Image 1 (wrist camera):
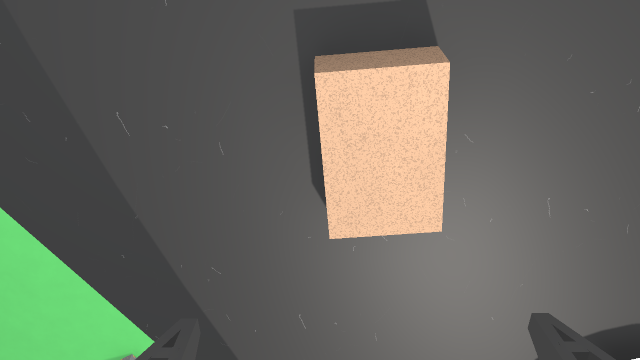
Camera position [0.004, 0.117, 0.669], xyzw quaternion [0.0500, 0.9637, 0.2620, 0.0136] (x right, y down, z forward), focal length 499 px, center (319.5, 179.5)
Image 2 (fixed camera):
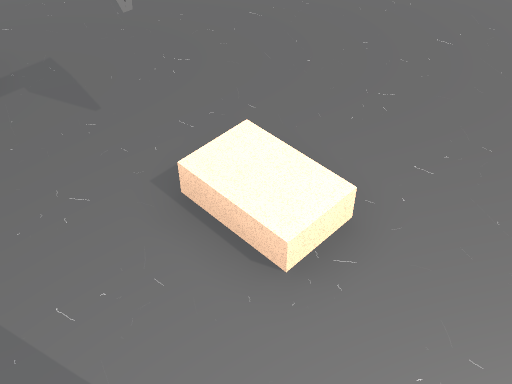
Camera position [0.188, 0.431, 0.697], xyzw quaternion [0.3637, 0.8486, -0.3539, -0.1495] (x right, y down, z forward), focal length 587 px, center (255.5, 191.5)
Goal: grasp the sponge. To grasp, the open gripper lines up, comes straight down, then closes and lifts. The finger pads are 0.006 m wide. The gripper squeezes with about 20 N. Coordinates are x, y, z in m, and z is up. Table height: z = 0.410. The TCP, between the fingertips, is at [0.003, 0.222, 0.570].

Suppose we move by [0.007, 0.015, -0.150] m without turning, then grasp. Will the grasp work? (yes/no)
no

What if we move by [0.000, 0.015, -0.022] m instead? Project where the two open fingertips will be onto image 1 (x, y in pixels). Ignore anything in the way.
[222, 308] and [501, 304]

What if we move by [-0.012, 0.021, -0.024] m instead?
[261, 311] and [532, 307]

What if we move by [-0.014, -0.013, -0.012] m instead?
[246, 258] and [570, 253]

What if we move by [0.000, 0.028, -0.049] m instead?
[241, 280] and [476, 277]

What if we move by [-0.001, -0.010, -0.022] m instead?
[210, 246] and [511, 241]

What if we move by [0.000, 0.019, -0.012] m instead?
[220, 339] and [509, 335]

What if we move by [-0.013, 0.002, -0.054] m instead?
[264, 217] and [510, 213]

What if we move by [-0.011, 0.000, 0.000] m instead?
[237, 322] and [570, 317]
